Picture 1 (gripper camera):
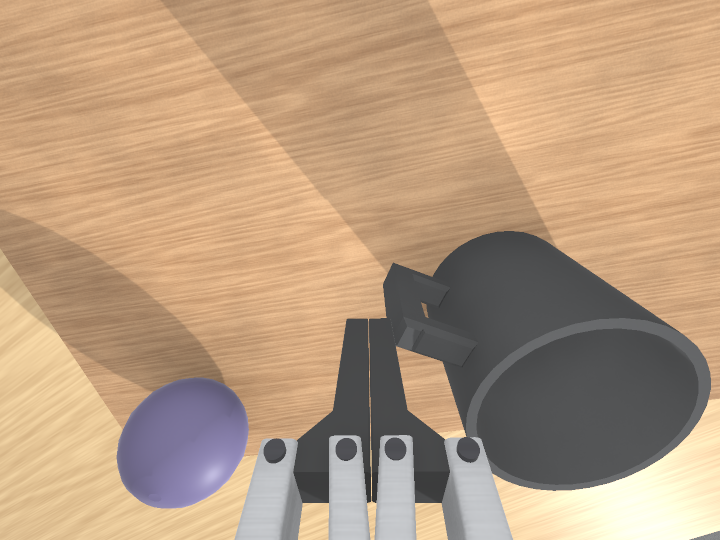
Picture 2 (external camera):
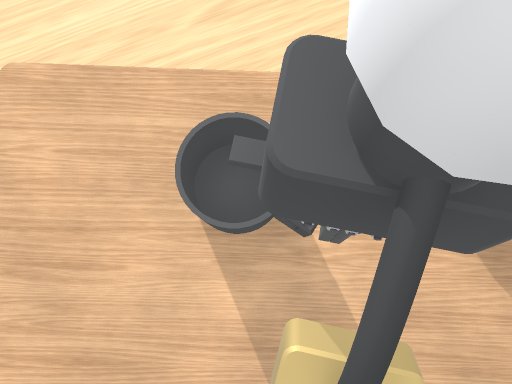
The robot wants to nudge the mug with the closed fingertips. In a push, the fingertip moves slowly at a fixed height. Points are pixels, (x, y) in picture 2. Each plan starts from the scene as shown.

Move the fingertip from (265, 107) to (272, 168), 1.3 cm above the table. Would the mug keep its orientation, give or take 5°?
No.

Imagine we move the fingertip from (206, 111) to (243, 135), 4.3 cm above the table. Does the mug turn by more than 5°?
Yes

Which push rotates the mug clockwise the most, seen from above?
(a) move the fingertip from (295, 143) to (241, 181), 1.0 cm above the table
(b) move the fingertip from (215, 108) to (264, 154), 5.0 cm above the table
(b)

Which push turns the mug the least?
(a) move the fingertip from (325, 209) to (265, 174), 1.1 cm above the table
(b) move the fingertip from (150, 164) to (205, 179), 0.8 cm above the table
(b)
